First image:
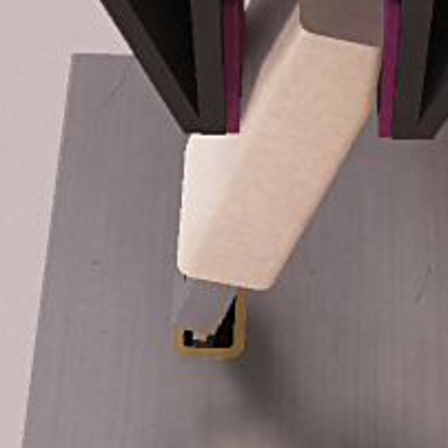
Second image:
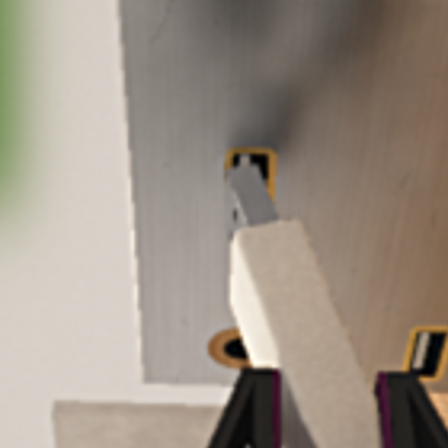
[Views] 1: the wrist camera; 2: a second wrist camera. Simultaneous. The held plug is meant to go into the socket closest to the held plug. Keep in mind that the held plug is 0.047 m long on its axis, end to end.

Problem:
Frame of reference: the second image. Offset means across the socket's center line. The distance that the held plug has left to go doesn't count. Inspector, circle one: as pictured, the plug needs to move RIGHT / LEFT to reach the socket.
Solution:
Right
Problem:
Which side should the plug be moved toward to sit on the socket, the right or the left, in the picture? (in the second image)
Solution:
right
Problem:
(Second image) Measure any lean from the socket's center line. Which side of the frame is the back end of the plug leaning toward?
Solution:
Right
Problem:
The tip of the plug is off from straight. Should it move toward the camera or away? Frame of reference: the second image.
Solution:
away
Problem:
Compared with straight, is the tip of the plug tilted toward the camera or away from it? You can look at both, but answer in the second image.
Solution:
The tip is tilted 3° toward the camera.
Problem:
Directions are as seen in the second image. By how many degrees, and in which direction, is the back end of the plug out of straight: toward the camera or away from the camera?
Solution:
3°, away from the camera
